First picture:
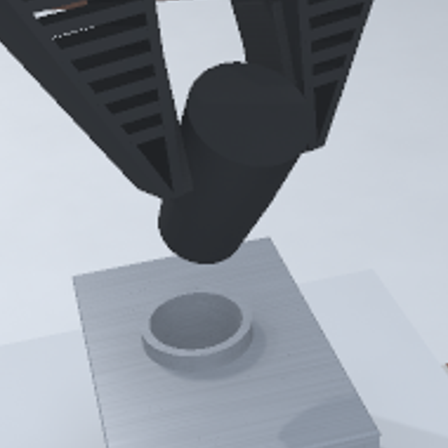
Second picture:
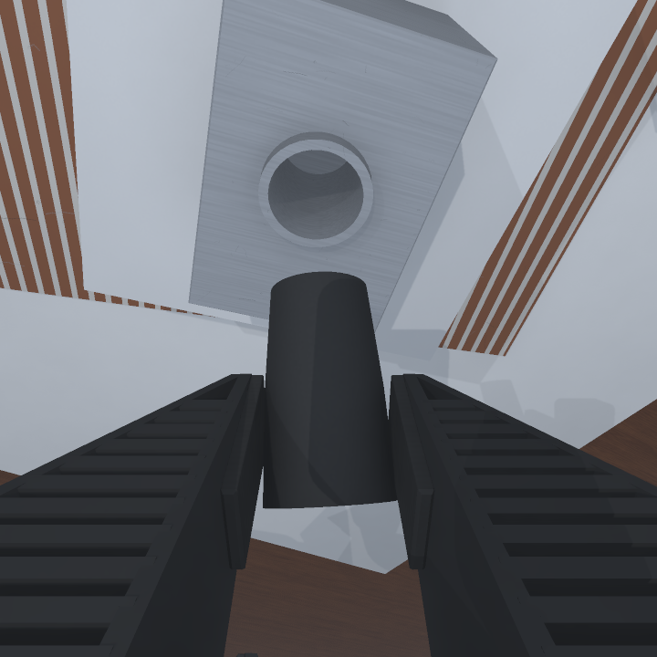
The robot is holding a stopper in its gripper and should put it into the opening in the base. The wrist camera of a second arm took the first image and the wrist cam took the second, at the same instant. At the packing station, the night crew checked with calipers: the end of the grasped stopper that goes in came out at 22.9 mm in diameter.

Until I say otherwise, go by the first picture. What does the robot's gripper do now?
Tilt the stopper's tail end 15.8° left and 28.4° to the far side, pivoting on its tip. Move the stopper 0.4 cm left and 0.5 cm to the far side. Then slide it straight in.
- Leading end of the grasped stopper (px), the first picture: [200, 226]
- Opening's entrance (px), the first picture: [195, 320]
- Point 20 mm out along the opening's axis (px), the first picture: [188, 252]
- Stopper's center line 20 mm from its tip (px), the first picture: [222, 176]
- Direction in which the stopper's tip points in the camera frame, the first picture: [-0.19, 0.46, 0.87]
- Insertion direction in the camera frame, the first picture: [0.11, 0.82, 0.57]
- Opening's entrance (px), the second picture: [315, 197]
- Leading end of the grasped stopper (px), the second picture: [318, 291]
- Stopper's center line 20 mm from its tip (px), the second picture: [324, 387]
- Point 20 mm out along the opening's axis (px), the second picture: [314, 239]
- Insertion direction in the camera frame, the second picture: [0.00, -0.65, 0.76]
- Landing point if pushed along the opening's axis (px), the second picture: [320, 220]
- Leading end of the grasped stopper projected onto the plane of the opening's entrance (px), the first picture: [211, 331]
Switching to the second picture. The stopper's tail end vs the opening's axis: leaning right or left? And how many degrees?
4.5° right
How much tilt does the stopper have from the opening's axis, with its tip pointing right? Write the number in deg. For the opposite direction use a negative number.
-4.5
